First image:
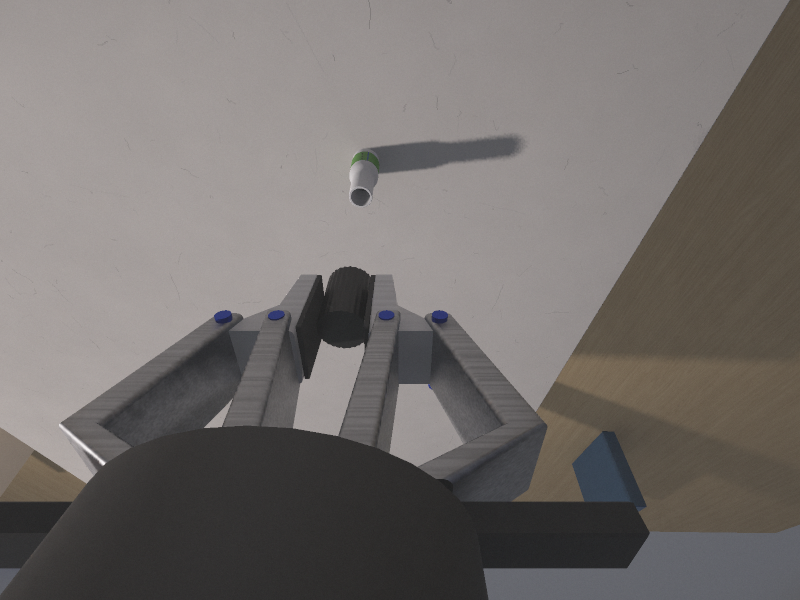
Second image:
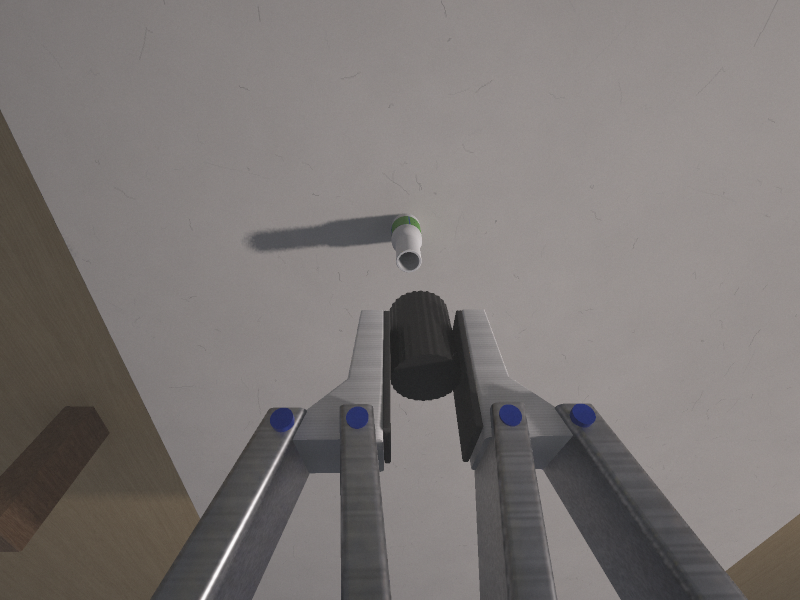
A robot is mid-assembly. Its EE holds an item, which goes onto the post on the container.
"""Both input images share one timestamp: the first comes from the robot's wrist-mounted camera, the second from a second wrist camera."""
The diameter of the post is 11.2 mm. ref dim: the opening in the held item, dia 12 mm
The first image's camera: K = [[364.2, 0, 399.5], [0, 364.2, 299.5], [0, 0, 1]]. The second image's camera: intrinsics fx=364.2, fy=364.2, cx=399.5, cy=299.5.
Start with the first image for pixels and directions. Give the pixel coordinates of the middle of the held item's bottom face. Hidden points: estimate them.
(351, 285)
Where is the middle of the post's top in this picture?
(360, 197)
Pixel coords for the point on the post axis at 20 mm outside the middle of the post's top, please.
(357, 220)
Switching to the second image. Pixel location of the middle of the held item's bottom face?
(418, 314)
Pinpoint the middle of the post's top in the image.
(408, 261)
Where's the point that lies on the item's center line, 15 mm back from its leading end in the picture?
(422, 349)
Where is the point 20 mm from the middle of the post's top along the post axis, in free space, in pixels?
(411, 285)
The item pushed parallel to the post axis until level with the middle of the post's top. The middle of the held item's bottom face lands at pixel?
(410, 242)
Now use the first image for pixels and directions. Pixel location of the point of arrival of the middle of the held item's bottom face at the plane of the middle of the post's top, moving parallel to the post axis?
(361, 214)
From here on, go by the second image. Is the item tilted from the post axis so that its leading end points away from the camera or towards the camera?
towards
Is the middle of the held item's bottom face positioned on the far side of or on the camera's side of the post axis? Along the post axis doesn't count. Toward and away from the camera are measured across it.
camera's side
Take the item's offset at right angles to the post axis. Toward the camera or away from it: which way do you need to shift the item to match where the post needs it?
Away
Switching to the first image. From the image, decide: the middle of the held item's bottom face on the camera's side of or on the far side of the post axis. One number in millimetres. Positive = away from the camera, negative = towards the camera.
9.0
